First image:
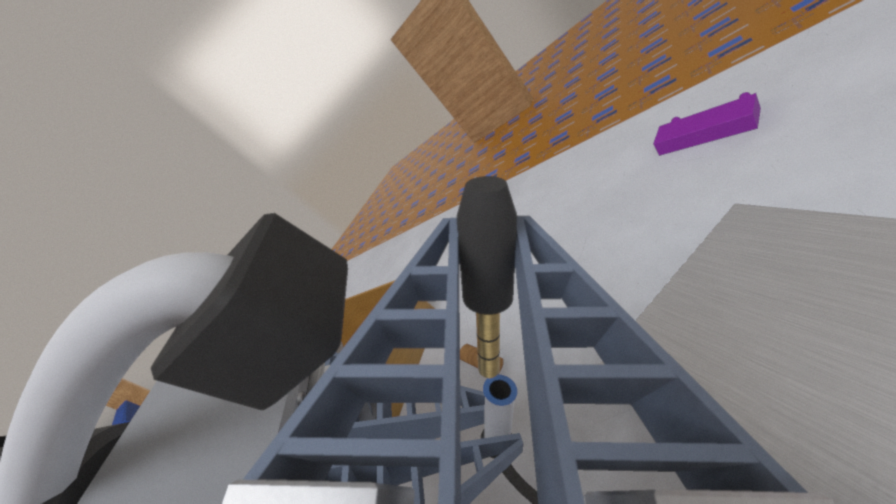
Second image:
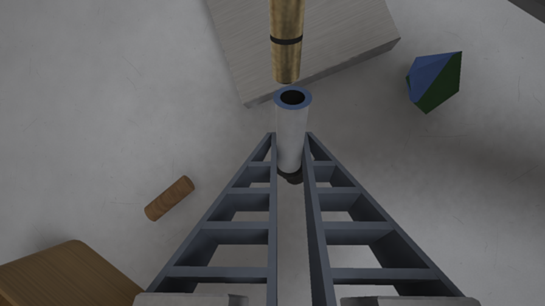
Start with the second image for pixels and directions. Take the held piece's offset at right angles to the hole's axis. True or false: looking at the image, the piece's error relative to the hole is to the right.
False
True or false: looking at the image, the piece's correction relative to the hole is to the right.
True
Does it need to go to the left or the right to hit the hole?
right
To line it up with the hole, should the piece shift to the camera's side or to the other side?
the other side
